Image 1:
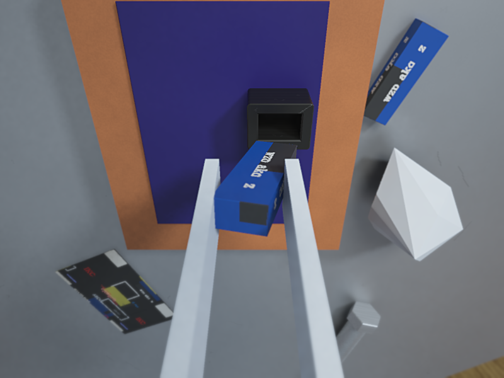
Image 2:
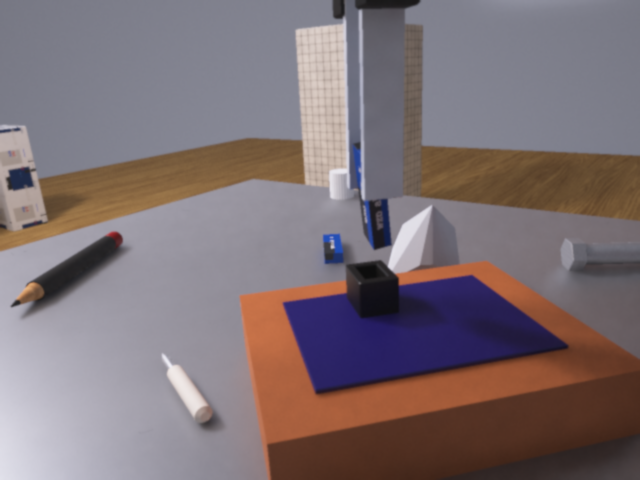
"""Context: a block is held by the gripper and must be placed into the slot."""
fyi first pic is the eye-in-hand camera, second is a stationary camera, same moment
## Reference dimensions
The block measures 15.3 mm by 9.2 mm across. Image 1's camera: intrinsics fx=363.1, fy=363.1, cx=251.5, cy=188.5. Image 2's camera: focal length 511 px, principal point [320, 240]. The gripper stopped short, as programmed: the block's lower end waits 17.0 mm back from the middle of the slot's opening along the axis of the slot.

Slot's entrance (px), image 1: [279, 127]
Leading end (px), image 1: [275, 154]
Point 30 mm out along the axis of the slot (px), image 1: [285, 165]
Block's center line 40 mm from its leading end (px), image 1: [248, 200]
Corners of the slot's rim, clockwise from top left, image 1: [258, 114], [301, 114], [299, 140], [258, 140]
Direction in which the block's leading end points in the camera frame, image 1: [0.25, -0.41, 0.88]
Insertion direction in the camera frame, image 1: [0.00, -0.56, 0.83]
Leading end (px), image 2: [377, 239]
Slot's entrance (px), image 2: [371, 270]
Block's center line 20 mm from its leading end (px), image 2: [373, 205]
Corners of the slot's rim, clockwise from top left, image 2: [355, 266], [376, 263], [387, 275], [365, 278]
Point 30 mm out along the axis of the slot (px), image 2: [369, 213]
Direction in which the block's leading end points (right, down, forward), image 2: [0.15, 0.81, 0.57]
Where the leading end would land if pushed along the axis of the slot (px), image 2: [378, 271]
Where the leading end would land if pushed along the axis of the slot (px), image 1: [273, 134]
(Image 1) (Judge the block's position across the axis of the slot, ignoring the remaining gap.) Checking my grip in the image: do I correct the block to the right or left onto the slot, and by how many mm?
Right, 3 mm
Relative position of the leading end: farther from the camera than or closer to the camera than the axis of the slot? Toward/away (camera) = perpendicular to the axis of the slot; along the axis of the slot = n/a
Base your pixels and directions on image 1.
Farther
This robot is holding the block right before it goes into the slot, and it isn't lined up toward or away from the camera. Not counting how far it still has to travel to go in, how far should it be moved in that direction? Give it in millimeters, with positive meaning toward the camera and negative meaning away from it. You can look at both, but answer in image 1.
+3 mm
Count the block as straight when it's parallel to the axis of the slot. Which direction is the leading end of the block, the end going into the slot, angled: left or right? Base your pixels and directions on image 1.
right
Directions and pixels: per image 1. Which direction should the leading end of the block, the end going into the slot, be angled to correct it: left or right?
left
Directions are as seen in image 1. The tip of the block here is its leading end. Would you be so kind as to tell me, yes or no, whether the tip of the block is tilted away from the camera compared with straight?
Yes
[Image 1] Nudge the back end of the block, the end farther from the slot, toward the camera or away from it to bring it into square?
Away from it
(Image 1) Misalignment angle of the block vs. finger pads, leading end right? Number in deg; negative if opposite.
+14.5
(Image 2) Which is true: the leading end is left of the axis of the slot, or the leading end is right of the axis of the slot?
Right
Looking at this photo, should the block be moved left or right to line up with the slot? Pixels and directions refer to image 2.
It should be moved left.
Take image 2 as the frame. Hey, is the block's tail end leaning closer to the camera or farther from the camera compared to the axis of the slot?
Closer
